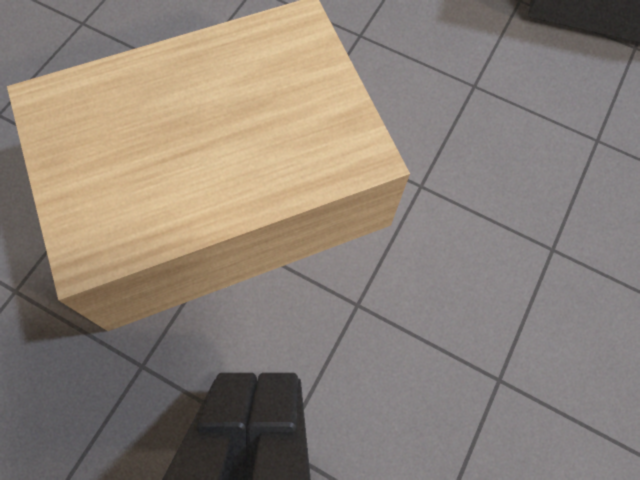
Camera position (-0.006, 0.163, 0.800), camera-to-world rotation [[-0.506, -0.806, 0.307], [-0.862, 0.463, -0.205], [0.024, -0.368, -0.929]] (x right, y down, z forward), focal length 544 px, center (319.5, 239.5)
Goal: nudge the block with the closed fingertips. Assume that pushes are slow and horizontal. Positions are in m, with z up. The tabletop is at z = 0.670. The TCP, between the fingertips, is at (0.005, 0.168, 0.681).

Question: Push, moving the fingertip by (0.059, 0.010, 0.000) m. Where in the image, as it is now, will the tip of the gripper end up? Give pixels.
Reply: (101, 217)

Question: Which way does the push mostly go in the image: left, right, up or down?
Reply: up

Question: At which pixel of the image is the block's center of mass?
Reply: (213, 161)

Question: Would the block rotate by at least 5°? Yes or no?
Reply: Yes

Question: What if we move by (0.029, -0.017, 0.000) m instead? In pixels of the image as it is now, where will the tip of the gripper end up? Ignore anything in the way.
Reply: (266, 267)
